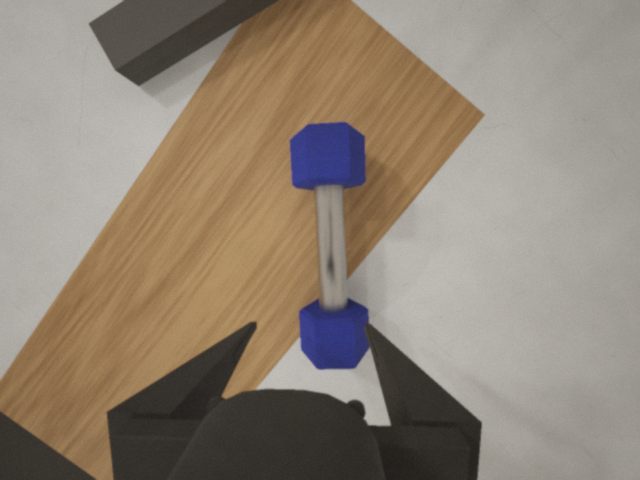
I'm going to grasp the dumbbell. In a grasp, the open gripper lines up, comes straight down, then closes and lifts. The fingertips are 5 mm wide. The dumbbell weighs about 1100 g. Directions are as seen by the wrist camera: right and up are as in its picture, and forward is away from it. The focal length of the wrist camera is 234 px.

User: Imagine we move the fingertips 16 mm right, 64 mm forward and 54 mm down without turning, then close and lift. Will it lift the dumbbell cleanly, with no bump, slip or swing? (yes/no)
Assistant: no

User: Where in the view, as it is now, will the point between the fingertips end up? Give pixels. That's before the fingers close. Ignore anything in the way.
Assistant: [331, 359]

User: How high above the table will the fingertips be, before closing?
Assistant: 24 mm

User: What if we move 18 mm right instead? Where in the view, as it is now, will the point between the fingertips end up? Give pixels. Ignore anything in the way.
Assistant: [340, 325]

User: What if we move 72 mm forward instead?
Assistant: [313, 296]
